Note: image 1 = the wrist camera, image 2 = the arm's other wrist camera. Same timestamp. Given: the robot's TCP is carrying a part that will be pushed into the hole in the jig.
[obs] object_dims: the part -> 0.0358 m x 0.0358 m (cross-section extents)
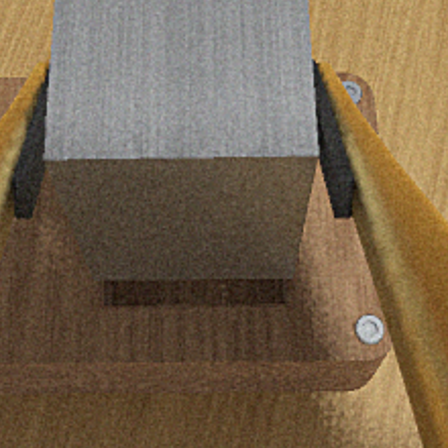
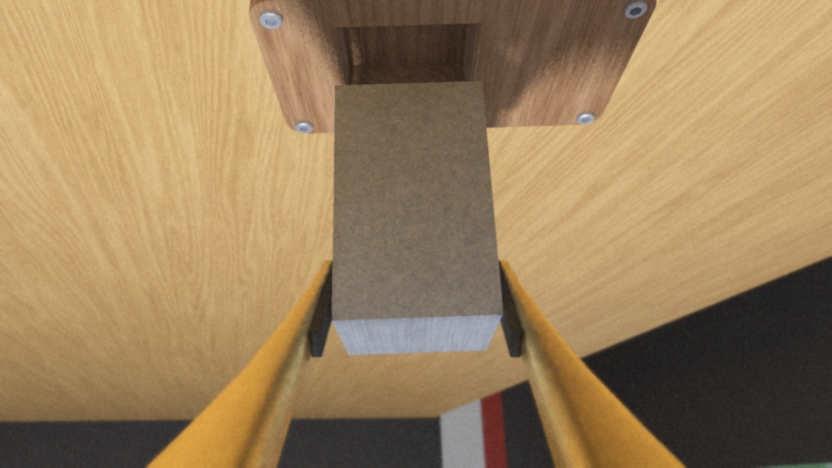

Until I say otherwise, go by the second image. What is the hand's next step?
It's lined up and straight, so guide it straight in.
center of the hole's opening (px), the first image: (195, 213)
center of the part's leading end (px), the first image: (192, 184)
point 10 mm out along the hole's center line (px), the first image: (193, 196)
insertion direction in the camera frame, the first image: [0.04, 0.49, 0.87]
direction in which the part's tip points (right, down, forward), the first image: [0.04, 0.49, 0.87]
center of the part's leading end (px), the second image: (409, 122)
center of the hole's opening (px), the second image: (407, 71)
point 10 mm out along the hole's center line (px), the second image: (408, 101)
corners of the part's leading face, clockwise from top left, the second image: (334, 85), (482, 81), (470, 153), (349, 157)
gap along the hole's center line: 17 mm
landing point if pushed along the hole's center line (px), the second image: (407, 71)
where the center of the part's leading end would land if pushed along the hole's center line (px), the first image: (195, 213)

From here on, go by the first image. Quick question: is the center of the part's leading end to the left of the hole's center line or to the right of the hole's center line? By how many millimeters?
0 mm

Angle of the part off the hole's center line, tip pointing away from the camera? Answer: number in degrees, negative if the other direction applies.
0
